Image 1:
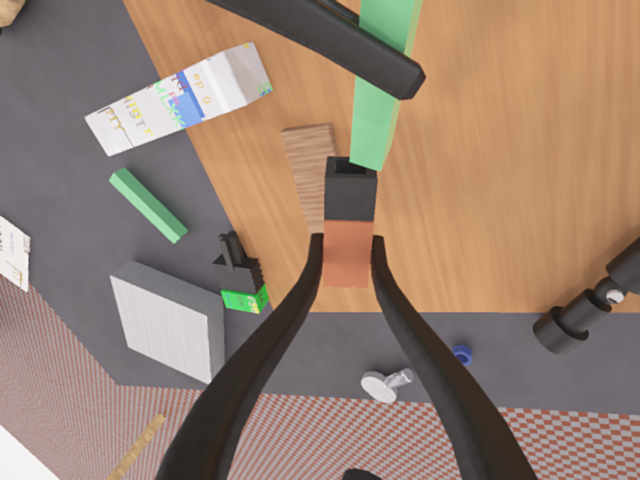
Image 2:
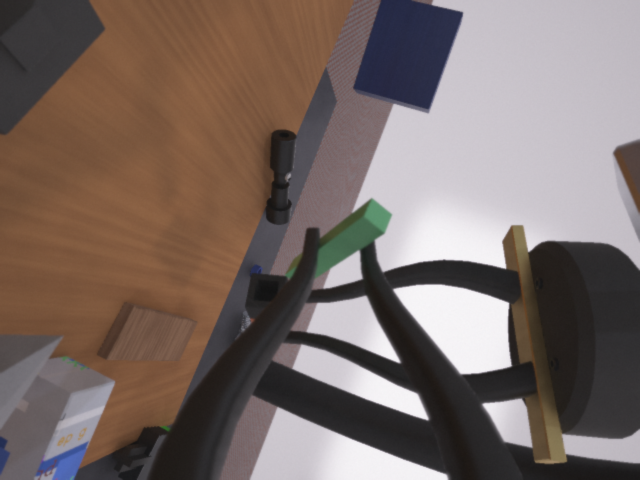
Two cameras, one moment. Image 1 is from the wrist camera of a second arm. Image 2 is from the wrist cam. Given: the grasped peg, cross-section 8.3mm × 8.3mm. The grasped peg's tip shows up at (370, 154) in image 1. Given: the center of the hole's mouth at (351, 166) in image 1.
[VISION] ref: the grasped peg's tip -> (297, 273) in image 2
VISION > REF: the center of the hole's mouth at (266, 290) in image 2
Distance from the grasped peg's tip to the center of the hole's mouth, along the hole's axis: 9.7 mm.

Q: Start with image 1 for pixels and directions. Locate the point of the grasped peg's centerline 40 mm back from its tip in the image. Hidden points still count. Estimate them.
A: (391, 11)
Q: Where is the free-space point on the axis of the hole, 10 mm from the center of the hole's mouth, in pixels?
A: (352, 134)
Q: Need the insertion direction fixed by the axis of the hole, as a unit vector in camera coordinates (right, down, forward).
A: [0.00, 0.81, 0.59]
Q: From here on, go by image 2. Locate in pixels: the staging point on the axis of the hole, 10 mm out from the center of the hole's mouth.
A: (263, 280)
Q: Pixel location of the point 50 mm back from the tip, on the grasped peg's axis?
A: (375, 217)
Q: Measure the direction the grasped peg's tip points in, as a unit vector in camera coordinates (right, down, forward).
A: [-0.50, 0.39, 0.77]
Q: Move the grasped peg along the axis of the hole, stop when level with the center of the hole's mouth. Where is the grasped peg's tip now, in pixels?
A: (298, 283)
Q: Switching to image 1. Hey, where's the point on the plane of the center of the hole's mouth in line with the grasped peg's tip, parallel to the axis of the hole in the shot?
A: (367, 187)
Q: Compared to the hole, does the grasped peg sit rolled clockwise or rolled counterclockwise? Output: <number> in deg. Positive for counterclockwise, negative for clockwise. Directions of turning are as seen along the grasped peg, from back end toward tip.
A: -19.1
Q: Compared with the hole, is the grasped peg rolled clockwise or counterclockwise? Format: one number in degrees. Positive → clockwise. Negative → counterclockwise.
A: 19.1
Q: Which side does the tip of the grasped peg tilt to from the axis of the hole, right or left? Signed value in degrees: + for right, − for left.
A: -1.4
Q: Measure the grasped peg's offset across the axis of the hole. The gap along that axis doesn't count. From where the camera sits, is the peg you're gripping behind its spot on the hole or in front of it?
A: In front
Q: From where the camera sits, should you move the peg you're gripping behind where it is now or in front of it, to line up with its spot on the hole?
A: Behind
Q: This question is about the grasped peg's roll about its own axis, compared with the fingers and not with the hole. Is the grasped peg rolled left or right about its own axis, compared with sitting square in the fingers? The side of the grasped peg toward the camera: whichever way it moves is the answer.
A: Left
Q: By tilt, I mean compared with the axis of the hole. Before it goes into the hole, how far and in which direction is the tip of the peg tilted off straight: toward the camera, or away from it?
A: 30.3° away from the camera
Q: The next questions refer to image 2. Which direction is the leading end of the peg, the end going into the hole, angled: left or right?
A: left
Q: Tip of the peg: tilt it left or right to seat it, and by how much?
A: Right by 28.7°
